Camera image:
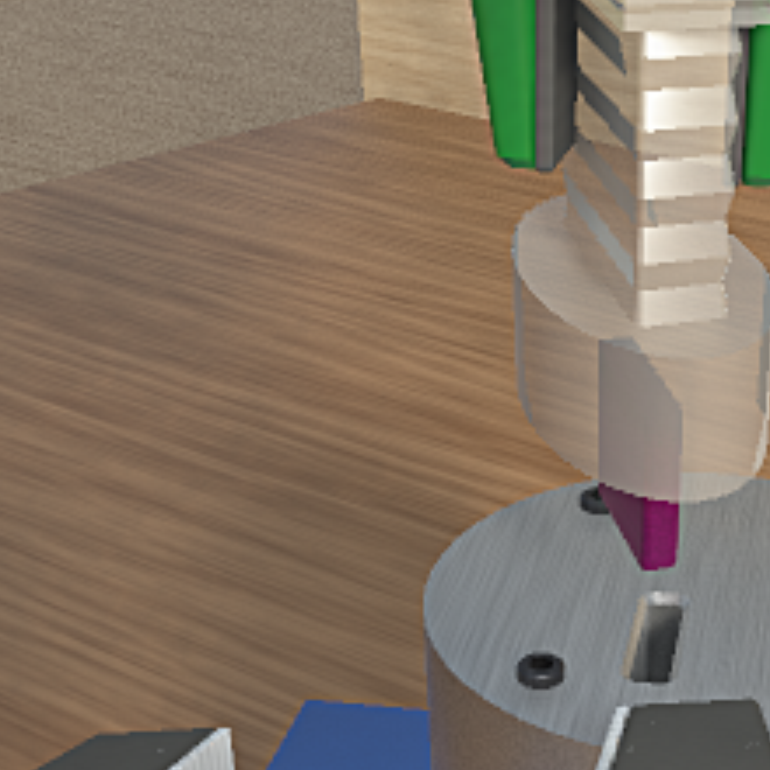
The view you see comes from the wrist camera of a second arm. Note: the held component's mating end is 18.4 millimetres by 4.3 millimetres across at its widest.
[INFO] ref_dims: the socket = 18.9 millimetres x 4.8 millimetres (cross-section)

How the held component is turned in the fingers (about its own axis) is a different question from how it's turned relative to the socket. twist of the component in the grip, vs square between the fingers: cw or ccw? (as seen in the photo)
ccw
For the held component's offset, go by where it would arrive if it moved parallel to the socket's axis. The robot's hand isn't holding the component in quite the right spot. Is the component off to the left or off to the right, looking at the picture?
It's off to the left.
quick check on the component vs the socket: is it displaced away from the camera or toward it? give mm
toward the camera, 4.1 mm
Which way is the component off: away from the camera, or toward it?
toward
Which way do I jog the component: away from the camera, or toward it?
away
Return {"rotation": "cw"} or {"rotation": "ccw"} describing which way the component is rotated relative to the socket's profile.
{"rotation": "ccw"}
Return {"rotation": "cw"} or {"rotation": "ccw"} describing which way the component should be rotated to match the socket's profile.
{"rotation": "cw"}
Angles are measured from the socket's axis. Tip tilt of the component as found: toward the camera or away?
As found, the tip is tilted 5° away from the camera.
